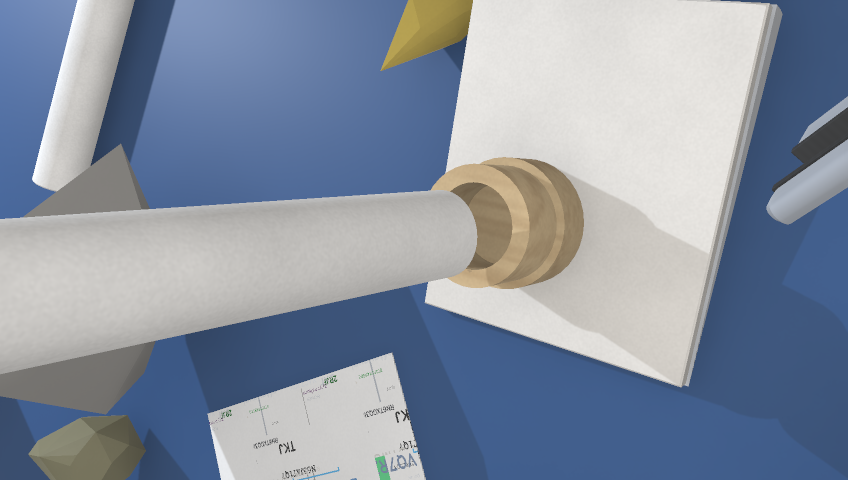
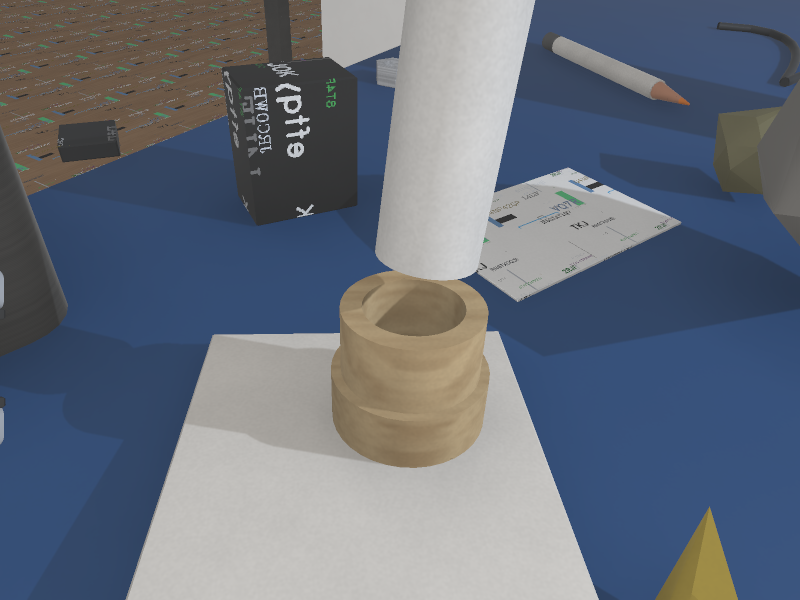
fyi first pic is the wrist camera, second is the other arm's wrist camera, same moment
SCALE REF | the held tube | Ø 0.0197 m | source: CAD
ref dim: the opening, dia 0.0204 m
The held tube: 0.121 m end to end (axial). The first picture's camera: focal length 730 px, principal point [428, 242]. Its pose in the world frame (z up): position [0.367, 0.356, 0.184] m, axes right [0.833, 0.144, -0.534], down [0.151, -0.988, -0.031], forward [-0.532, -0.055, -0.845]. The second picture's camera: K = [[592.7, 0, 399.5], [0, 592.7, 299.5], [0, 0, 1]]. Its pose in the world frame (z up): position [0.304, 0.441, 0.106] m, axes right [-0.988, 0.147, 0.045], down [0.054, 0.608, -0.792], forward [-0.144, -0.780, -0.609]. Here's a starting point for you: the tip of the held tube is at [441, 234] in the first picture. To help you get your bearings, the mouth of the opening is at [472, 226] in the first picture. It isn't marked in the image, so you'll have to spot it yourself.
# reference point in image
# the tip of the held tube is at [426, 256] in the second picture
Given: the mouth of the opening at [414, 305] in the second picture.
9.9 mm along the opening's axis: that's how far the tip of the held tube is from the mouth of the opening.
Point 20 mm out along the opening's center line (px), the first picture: [425, 230]
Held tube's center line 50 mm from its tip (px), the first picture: [258, 259]
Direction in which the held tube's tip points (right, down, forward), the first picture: [0.64, -0.10, 0.76]
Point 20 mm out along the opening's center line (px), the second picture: [419, 210]
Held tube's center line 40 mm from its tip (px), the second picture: [465, 25]
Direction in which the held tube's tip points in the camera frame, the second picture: [-0.13, 0.87, 0.47]
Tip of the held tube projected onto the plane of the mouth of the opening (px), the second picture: [423, 301]
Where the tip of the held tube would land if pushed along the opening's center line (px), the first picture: [464, 231]

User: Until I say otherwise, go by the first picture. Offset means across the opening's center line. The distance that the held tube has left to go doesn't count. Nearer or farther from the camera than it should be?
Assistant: farther

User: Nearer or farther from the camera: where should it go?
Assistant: nearer

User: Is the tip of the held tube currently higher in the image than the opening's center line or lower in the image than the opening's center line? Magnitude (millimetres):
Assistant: Lower, 1.1 mm

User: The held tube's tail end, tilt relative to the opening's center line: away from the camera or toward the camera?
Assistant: Away

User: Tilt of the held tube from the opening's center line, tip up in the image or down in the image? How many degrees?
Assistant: Up, 1°

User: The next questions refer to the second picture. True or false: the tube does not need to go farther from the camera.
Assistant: True

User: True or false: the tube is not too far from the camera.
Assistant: False

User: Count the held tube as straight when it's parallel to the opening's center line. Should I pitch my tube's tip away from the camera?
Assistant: Yes.

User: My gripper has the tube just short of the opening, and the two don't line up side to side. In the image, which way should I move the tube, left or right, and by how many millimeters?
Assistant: Left, 1.8 mm
